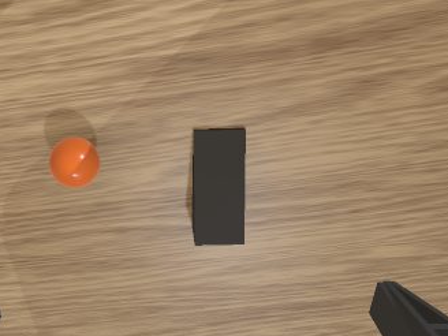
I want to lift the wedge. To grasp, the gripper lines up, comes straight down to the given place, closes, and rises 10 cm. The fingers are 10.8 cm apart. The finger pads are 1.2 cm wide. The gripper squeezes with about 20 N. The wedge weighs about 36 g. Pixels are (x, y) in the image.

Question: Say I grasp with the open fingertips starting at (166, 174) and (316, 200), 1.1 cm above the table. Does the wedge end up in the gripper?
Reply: Yes.
